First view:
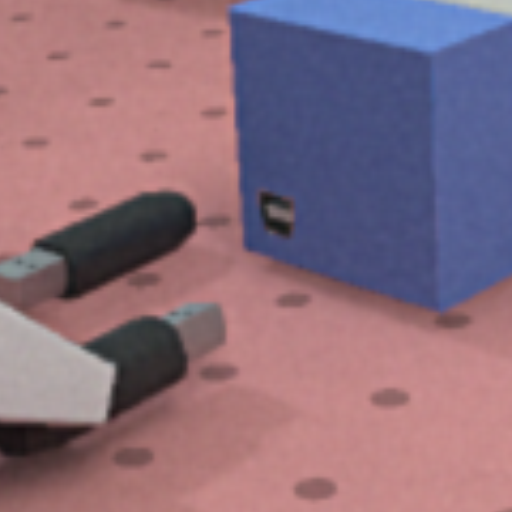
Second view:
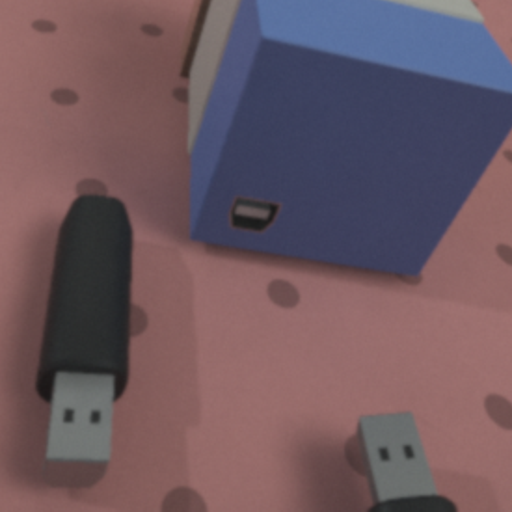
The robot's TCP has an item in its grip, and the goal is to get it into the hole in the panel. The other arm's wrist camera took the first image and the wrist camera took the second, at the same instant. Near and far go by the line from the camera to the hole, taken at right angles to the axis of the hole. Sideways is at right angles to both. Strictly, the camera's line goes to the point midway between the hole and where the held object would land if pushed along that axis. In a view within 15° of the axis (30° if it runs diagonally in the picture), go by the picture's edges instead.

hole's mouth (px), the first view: x=277, y=214
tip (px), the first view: x=209, y=322
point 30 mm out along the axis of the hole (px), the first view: x=158, y=266
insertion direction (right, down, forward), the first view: [0.58, -0.25, 0.77]
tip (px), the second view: x=382, y=425
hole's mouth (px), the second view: x=252, y=215
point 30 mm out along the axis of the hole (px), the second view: x=266, y=361
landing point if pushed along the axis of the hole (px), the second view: x=339, y=241
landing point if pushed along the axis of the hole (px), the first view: x=353, y=254

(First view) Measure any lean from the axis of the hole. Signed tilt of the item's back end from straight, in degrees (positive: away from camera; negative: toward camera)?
-2.3°

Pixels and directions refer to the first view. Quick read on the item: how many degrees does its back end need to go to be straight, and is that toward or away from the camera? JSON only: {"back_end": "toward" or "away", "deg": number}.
{"back_end": "away", "deg": 2.3}

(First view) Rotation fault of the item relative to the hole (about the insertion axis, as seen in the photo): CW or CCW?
CCW

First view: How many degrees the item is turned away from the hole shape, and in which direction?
15.8° counterclockwise

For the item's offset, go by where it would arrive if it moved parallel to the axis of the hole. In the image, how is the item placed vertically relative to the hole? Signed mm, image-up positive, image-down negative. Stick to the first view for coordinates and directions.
-12 mm

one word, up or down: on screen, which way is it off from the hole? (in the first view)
down

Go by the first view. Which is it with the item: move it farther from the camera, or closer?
Move it farther from the camera, 15 mm.
